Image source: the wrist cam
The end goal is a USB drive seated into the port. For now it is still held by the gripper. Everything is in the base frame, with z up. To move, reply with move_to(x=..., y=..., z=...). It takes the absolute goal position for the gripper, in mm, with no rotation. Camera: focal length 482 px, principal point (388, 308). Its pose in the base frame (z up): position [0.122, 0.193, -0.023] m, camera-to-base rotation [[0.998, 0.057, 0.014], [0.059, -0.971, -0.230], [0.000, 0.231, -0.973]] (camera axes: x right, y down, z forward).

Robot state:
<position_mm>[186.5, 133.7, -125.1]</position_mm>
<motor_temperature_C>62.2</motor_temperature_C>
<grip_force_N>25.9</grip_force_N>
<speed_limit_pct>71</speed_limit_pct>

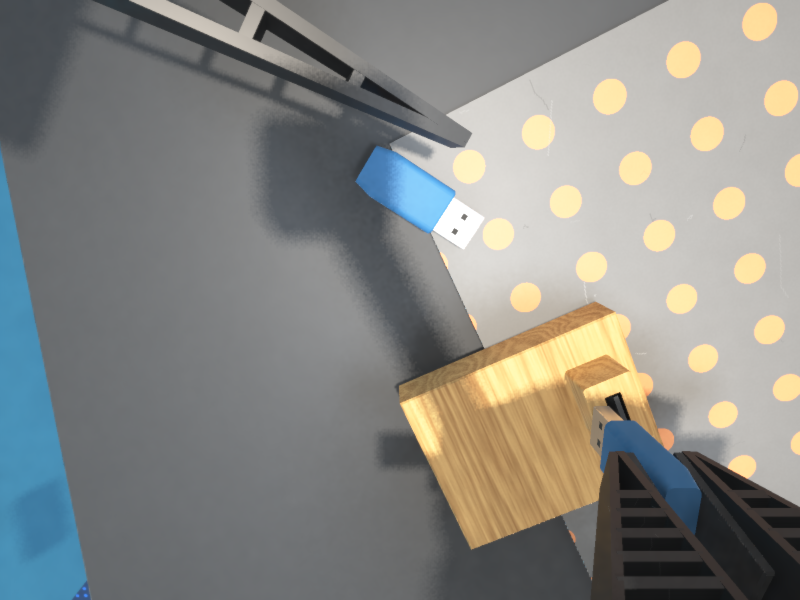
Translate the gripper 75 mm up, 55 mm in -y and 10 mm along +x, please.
move_to(x=196.5, y=78.7, z=-50.1)

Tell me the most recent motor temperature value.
62.2 C

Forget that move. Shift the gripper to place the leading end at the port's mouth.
move_to(x=192.3, y=137.3, z=-126.2)
